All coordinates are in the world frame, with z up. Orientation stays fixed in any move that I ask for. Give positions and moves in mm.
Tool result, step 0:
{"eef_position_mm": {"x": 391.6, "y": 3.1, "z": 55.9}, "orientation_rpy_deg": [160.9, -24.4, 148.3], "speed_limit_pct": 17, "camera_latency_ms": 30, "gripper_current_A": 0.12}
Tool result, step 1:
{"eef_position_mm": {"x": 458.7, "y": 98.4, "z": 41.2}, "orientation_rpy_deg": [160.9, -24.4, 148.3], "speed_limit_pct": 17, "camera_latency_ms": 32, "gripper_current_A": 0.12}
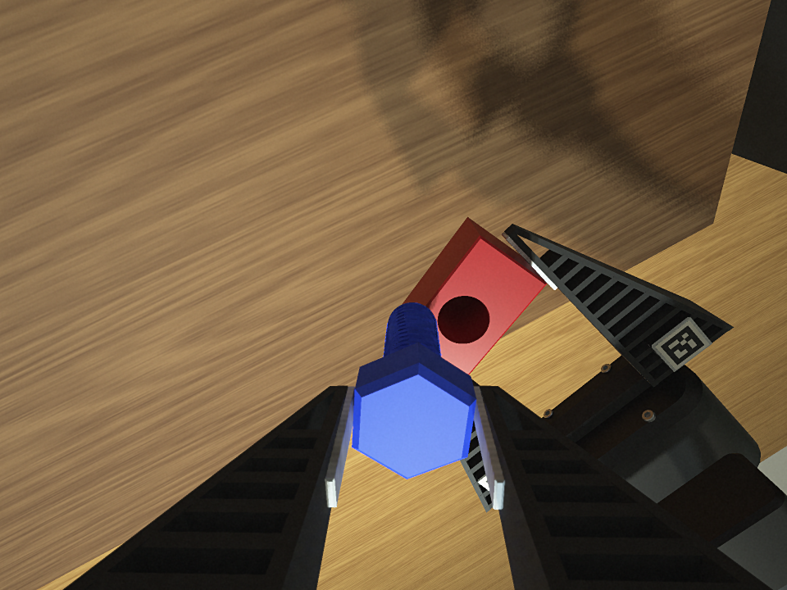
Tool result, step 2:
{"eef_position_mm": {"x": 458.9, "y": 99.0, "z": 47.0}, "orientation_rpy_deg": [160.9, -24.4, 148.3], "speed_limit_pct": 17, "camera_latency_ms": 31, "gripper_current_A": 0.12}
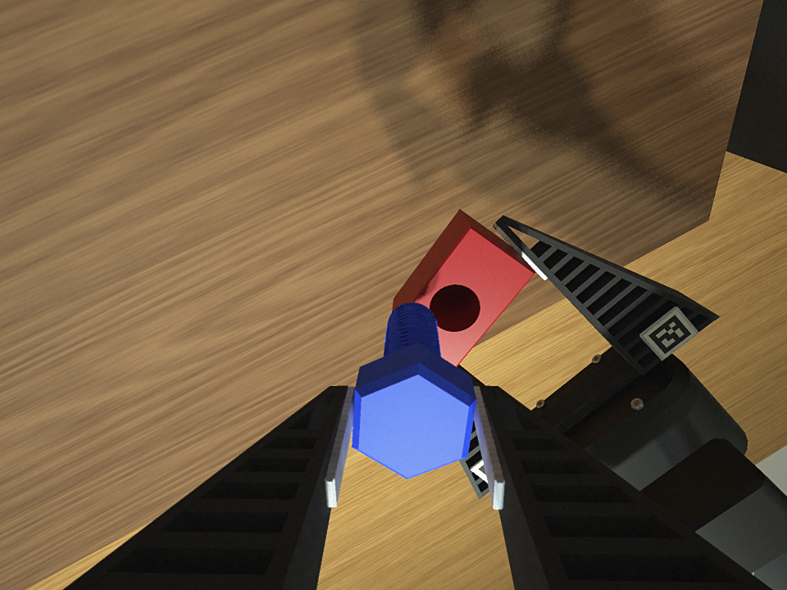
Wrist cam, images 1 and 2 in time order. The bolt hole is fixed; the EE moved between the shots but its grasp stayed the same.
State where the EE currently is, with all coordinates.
{"x": 458.9, "y": 99.0, "z": 47.0}
